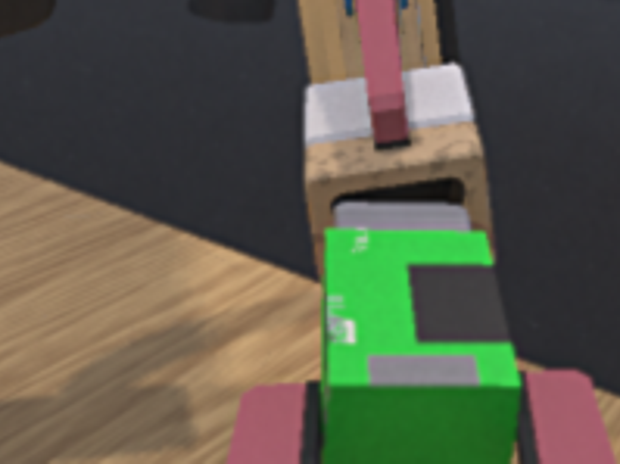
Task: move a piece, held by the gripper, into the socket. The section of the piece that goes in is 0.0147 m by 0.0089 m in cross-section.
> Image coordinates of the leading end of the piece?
(398,239)
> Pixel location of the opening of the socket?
(401,224)
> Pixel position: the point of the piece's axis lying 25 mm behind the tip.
(418,416)
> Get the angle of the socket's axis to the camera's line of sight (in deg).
34.4 deg
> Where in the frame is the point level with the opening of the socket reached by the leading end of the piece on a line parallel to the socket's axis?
(390,175)
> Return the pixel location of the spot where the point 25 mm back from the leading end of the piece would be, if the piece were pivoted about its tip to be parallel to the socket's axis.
(418,416)
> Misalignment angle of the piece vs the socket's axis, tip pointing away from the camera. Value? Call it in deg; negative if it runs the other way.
0.0
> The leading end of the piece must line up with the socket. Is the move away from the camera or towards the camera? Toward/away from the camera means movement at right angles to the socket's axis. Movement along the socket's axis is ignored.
away
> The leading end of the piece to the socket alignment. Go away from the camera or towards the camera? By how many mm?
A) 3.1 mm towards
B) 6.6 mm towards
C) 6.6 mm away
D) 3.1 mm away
C
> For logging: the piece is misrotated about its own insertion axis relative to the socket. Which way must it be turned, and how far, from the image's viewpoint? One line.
counterclockwise 10.9 degrees
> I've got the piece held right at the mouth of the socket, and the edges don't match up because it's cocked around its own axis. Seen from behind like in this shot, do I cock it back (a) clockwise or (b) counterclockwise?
b
